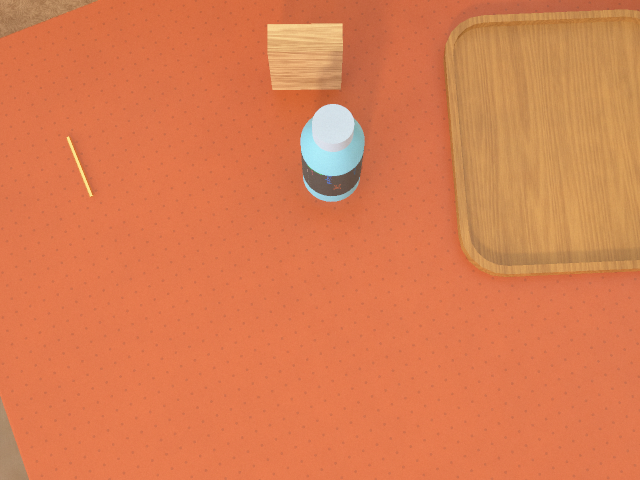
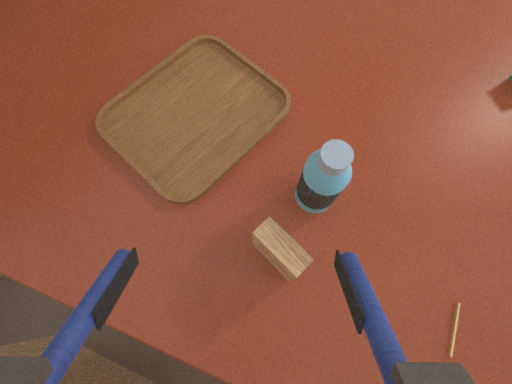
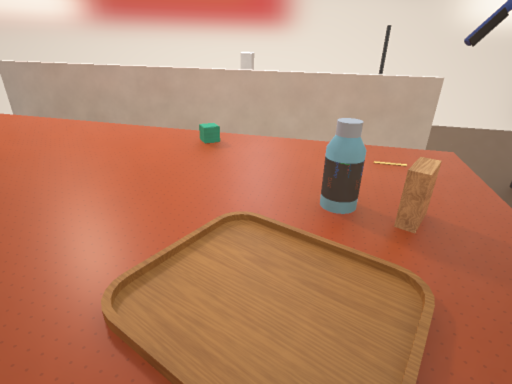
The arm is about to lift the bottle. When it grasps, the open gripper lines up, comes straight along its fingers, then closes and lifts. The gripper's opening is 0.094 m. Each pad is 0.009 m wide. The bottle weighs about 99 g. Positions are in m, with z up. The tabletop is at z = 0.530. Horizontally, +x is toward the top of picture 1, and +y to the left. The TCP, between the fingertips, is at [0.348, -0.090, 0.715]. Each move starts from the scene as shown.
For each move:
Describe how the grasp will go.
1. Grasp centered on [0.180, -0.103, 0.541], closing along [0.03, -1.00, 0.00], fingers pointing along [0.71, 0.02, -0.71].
The fingers miss it, and close on air.
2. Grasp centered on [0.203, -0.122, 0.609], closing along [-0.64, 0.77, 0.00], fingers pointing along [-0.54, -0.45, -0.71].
It's held firmly, and lifts cleanly.
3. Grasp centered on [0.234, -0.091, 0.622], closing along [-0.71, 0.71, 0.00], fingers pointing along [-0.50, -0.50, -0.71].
It slips out as the fingers close.
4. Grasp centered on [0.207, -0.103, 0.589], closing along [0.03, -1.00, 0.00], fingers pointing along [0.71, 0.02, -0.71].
It slips out as the fingers close.
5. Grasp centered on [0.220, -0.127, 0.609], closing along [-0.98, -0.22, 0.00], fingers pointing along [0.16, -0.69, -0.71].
It's held firmly, and lifts cleanly.
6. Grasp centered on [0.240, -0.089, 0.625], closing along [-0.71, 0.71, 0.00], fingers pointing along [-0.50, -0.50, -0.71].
The fingers miss it, and close on air.
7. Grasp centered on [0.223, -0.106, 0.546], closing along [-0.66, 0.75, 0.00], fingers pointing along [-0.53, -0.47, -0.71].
A finger hits the tall block on the way in.
